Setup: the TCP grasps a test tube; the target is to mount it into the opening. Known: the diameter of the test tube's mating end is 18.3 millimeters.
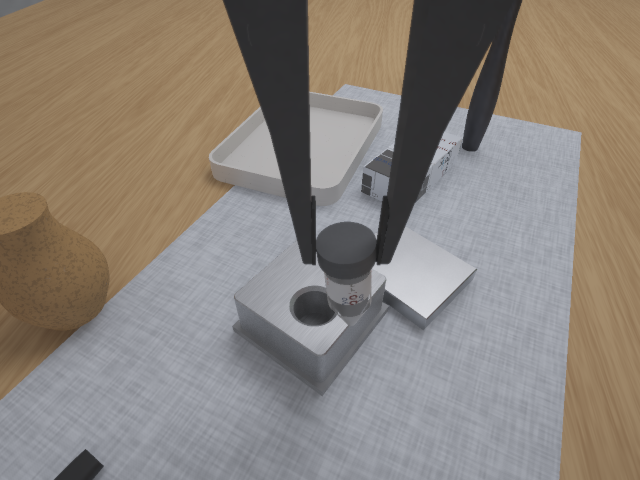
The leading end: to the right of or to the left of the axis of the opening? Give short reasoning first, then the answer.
Leading end at (351, 321), opening at (314, 305)
Gap along the axis ≈ 14.6 mm
Pushed straight in, it lands at (349, 339)
Its miss has a component of 36.1 px right
Scale that way ≈ 2.04 px/mm
Offset = 36.1 / 2.04 = 17.7 mm
So: Right
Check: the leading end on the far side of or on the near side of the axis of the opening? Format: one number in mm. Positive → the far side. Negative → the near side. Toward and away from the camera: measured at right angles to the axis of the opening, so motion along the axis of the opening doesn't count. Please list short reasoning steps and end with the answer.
Leading end at (351, 321), opening at (314, 305)
Gap along the axis ≈ 14.6 mm
Pushed straight in, it lands at (349, 339)
Its miss has a component of 32.6 px to the near side
Scale that way ≈ 1.72 px/mm
Offset = 32.6 / 1.72 = 19.0 mm
So: -19.0
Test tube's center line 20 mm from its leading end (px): (349, 293)
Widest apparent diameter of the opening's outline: 42 px
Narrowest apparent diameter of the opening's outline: 34 px
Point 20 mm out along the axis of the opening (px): (314, 279)
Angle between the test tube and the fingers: 6°
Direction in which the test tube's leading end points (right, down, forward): [0.09, 0.72, 0.69]
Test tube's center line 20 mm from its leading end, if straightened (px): (353, 293)
